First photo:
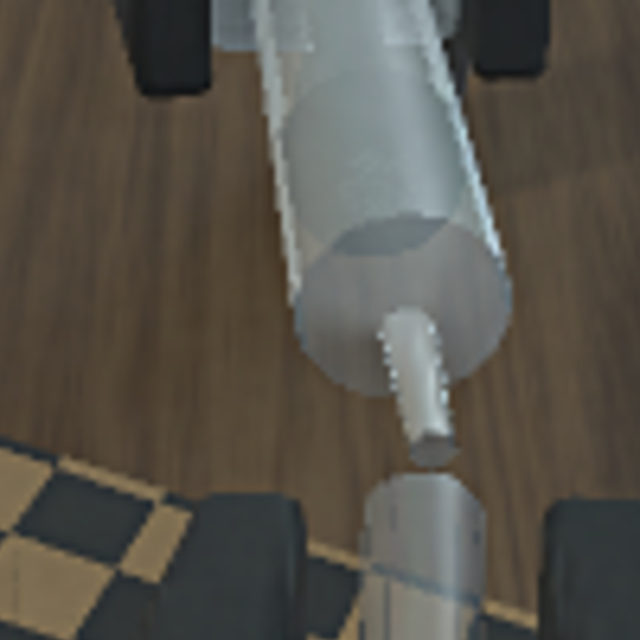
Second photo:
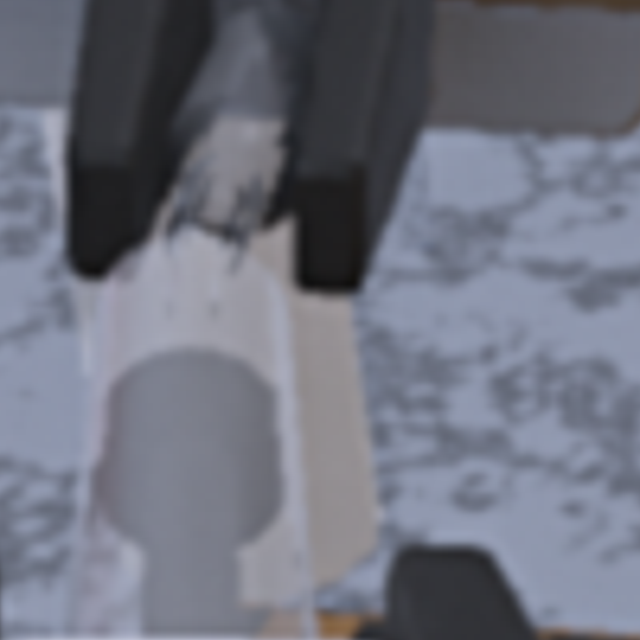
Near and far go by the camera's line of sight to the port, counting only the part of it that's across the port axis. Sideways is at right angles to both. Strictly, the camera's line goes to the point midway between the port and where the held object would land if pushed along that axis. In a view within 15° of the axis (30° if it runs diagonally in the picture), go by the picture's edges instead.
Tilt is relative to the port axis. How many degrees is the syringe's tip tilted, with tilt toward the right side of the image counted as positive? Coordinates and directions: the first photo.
7°
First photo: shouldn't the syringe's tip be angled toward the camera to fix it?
no
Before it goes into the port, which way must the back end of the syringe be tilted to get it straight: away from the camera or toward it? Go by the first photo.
The back end must be tilted 5° toward the camera.
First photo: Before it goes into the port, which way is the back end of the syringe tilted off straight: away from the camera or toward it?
The back end is tilted 5° away from the camera.
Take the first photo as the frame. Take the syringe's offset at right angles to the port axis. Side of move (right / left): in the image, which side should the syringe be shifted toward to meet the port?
Left
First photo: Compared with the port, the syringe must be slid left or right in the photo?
Left
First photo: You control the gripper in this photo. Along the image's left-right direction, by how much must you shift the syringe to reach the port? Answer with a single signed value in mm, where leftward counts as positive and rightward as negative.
+0.7 mm
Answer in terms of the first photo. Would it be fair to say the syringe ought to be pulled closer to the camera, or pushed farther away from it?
pushed
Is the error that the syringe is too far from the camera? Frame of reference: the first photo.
No
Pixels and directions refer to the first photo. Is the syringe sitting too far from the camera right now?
No
